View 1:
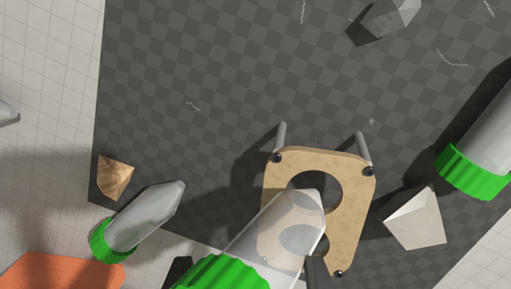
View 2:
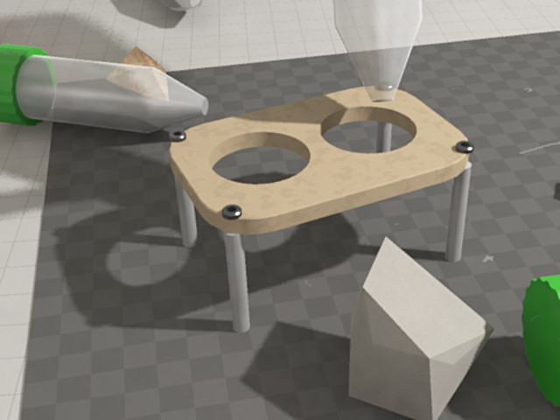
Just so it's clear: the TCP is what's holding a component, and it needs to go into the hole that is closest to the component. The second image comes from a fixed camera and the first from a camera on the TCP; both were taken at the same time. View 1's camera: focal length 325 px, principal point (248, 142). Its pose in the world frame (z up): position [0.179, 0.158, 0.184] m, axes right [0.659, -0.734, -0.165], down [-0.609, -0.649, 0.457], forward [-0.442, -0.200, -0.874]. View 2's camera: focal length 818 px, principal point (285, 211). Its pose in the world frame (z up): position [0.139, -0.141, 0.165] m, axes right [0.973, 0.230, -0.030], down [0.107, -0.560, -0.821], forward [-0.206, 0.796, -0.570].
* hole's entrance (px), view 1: (313, 194)
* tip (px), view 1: (313, 194)
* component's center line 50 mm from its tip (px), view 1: (270, 251)
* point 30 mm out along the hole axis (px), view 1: (314, 233)
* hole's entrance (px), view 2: (368, 128)
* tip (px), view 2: (382, 100)
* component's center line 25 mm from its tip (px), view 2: (377, 17)
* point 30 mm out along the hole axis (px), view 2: (370, 37)
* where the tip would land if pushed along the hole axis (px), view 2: (381, 123)
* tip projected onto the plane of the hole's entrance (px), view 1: (313, 185)

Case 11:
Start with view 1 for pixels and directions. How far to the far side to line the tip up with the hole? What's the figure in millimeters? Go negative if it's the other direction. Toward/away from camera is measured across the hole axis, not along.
5.6

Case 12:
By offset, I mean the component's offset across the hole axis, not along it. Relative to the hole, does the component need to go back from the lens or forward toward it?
Back from the lens, 5.6 mm.

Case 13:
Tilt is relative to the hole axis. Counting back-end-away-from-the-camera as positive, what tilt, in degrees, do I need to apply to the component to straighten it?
9 degrees

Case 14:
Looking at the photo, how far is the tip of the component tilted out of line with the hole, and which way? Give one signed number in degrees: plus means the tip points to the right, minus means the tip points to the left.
19°

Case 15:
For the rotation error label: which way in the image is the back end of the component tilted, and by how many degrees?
Left, 19°
